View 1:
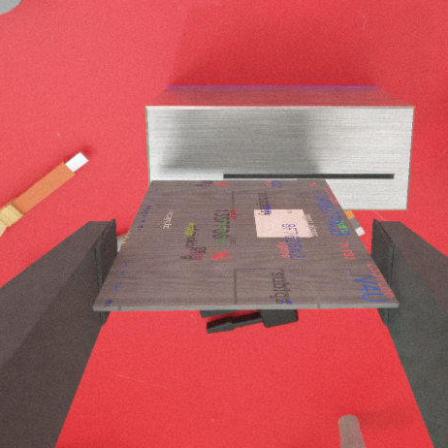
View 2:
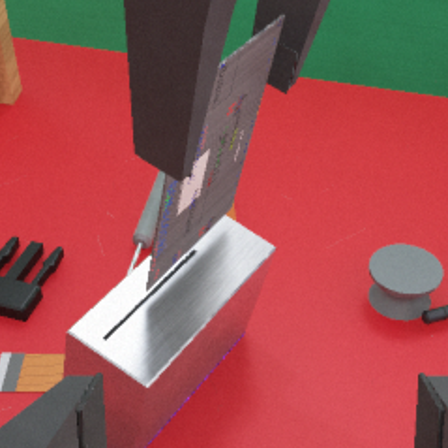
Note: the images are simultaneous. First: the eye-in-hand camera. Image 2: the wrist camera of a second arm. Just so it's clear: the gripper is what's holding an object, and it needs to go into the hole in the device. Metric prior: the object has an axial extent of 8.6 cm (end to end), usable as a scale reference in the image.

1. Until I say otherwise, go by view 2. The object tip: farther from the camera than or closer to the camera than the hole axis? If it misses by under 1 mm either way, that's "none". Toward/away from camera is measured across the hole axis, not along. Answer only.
Farther

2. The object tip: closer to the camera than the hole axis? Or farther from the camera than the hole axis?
Farther

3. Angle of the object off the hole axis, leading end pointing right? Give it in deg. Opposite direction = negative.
+1

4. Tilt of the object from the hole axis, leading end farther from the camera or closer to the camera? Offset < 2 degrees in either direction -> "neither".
neither
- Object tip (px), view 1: [238, 181]
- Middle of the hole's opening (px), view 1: [308, 176]
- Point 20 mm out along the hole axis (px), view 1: [315, 194]
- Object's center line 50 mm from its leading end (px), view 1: [242, 236]
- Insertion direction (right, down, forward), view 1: [0.00, -0.26, 0.96]
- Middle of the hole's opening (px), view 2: [152, 292]
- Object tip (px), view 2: [190, 247]
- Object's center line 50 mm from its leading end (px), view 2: [213, 146]
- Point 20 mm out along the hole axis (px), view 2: [160, 255]
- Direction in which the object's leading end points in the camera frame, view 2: [-0.22, 0.57, 0.79]
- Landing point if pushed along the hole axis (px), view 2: [188, 257]
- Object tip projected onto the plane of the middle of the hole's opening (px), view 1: [238, 176]
